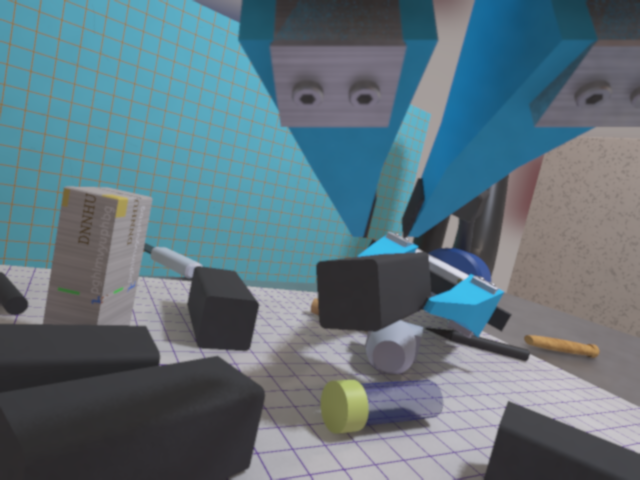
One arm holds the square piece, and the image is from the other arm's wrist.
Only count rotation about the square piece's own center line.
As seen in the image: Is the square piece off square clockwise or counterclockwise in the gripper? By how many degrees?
counterclockwise, 30.2 deg
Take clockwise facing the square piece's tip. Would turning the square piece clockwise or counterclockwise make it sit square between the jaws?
clockwise
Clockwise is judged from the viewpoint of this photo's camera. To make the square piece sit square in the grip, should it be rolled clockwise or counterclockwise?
clockwise
